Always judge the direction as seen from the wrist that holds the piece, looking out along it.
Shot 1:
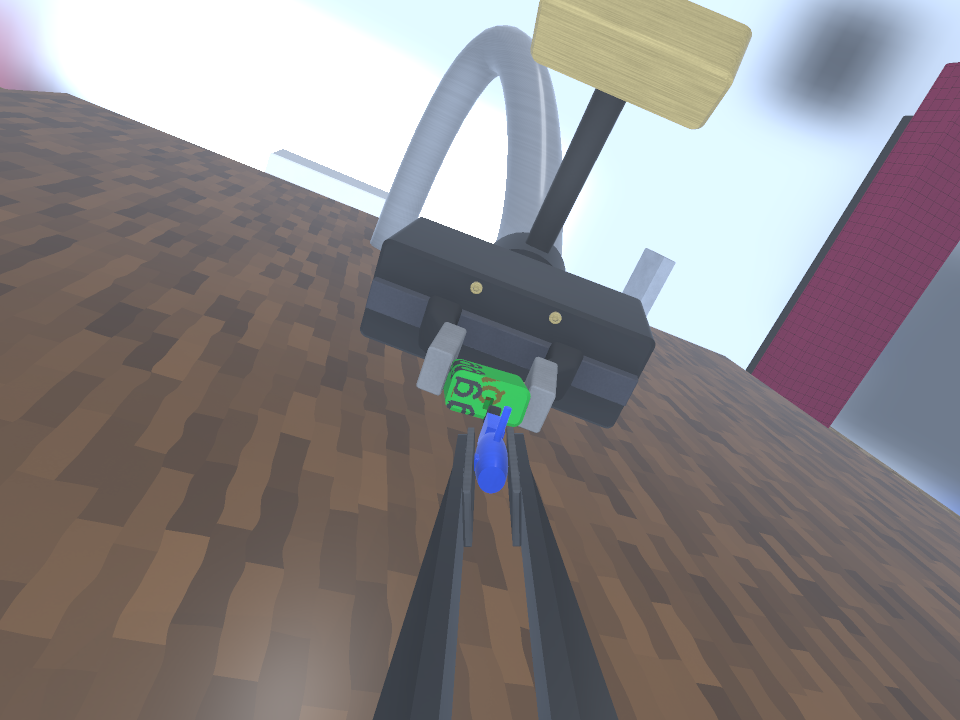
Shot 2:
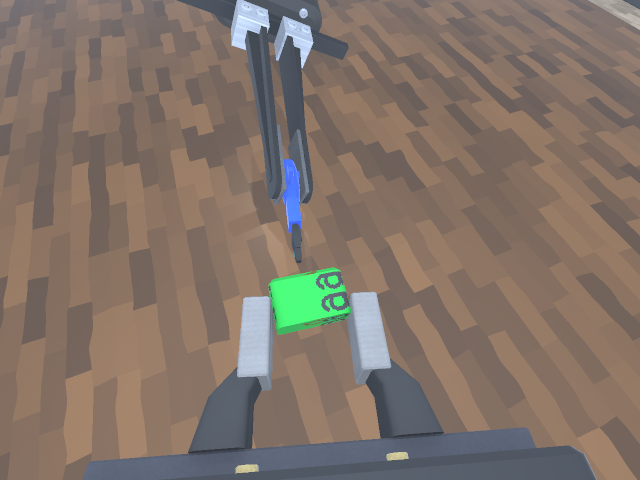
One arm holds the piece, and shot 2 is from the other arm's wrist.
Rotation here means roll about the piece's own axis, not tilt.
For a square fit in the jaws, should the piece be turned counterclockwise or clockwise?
counterclockwise
